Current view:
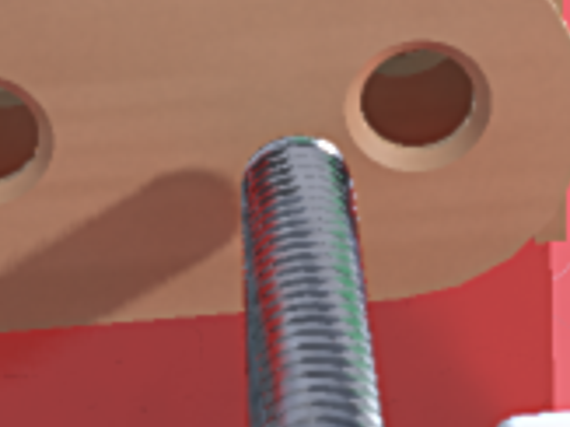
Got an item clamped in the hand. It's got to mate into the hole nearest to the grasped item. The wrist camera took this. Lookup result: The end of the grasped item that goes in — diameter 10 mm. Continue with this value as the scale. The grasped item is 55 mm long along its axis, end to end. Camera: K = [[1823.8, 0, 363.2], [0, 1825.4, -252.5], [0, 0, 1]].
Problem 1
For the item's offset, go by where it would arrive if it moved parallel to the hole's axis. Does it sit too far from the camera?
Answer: Yes.
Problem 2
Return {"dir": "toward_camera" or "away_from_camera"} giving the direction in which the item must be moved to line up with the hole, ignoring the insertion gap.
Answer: {"dir": "toward_camera"}
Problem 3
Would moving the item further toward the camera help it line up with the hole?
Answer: Yes
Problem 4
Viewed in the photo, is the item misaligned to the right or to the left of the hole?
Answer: Left
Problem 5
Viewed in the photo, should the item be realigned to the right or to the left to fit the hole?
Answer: Right
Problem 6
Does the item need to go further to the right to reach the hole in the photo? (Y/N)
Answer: Y
